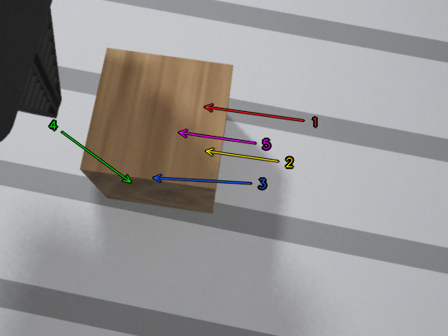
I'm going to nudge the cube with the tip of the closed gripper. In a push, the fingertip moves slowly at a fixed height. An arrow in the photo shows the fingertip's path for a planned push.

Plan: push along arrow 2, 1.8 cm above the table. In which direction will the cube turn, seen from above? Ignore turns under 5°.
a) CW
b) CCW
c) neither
c
